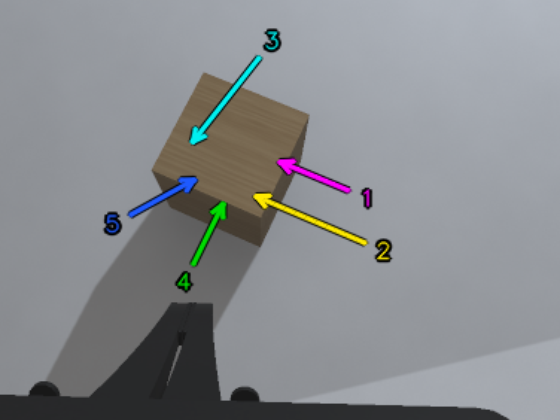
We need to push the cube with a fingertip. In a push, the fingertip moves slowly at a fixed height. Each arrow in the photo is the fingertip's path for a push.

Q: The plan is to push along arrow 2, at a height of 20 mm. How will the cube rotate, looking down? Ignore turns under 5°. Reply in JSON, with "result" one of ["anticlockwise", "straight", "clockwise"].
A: {"result": "clockwise"}
